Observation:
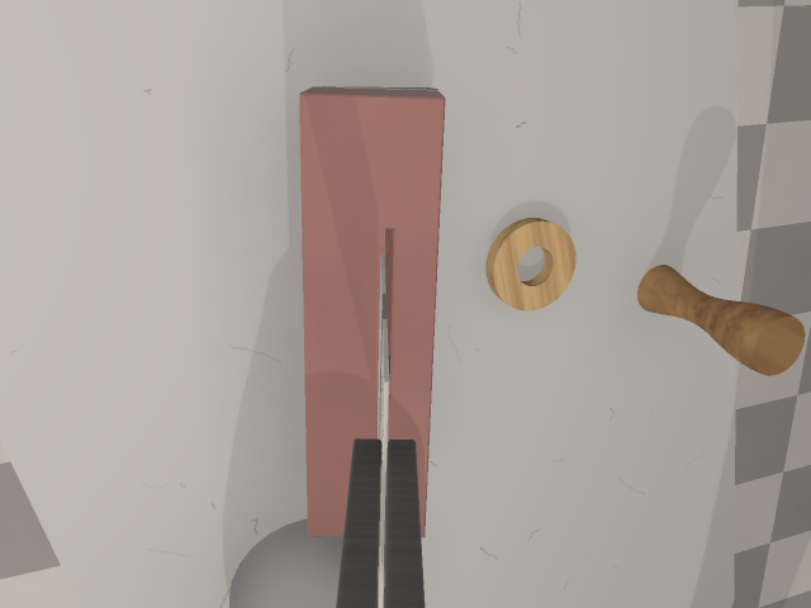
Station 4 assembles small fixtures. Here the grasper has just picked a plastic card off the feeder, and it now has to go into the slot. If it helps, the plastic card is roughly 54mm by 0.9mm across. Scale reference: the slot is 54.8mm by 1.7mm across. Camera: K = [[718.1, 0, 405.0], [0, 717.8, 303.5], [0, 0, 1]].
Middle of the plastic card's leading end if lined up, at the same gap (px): (388, 326)
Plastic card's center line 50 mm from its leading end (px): (382, 419)
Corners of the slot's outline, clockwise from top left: (387, 232), (393, 232), (389, 398), (384, 398)
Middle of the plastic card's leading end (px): (380, 335)
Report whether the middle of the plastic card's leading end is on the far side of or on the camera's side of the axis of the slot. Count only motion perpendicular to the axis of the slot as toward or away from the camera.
Far side
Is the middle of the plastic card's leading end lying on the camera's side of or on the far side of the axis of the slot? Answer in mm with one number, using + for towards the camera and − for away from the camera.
-3.0
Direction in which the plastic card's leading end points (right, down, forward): [-0.04, -0.34, 0.94]
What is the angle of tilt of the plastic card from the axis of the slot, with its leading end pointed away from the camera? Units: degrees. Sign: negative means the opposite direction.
0
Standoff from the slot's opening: 6.4 mm
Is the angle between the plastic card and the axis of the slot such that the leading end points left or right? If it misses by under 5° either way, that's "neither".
neither
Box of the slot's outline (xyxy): [384, 232, 393, 398]
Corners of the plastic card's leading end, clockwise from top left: (380, 251), (383, 251), (380, 412), (377, 412)
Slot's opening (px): (388, 318)
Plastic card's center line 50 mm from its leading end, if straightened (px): (376, 417)
